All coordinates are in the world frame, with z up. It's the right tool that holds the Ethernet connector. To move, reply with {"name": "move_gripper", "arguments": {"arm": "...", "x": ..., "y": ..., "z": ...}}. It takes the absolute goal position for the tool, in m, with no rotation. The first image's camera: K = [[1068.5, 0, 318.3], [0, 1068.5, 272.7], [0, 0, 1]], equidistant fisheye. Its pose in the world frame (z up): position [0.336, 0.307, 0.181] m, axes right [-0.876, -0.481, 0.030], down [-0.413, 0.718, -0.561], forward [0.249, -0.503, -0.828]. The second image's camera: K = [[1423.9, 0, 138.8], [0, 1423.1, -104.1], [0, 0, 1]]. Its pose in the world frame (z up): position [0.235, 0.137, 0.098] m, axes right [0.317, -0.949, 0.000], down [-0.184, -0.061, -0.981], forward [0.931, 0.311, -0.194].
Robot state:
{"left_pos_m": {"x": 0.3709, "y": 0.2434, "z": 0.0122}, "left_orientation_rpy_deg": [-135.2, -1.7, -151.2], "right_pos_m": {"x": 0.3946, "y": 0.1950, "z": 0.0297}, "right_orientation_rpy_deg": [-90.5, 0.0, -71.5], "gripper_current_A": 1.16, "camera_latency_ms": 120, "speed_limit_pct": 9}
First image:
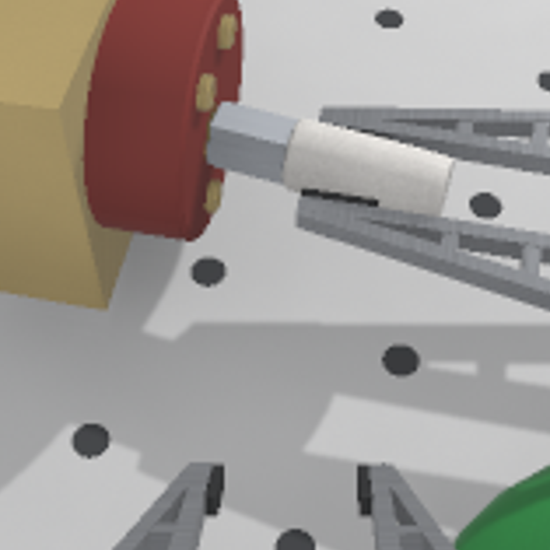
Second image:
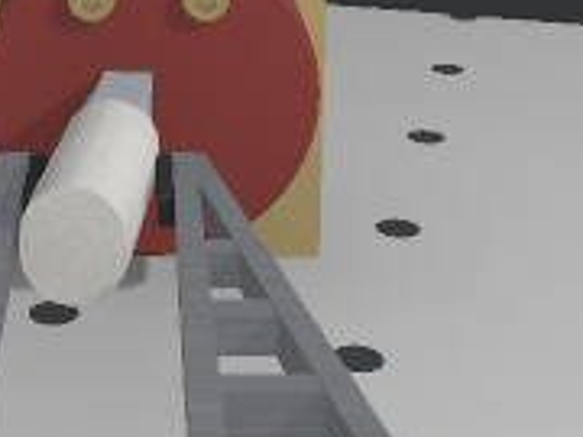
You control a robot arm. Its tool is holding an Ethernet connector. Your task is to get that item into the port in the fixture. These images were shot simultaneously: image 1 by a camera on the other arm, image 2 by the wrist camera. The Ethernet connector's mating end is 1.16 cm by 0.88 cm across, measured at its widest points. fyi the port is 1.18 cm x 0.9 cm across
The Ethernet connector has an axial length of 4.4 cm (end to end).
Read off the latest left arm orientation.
[-135.2, -1.7, -151.2]

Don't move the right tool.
{"name": "move_gripper", "arguments": {"arm": "right", "x": 0.3946, "y": 0.1950, "z": 0.0297}}

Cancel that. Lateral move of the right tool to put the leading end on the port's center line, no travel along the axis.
{"name": "move_gripper", "arguments": {"arm": "right", "x": 0.3946, "y": 0.1949, "z": 0.0297}}
